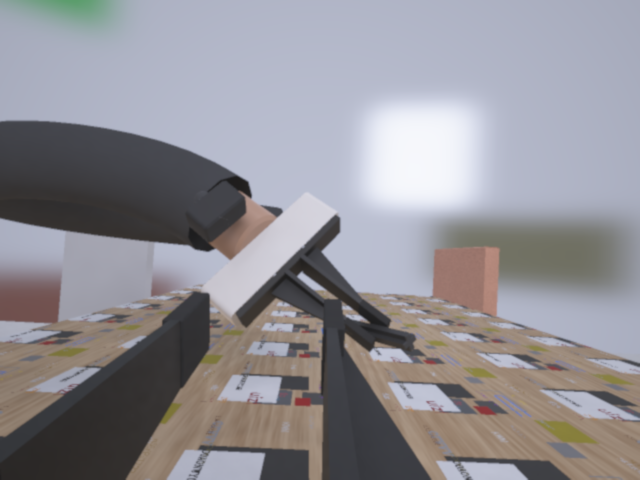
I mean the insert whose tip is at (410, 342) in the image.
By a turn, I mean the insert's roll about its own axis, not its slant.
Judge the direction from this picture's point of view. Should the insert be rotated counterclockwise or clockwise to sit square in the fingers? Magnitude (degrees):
Counterclockwise, 15 deg

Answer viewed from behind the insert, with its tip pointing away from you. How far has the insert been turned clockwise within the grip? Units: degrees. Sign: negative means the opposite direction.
-15
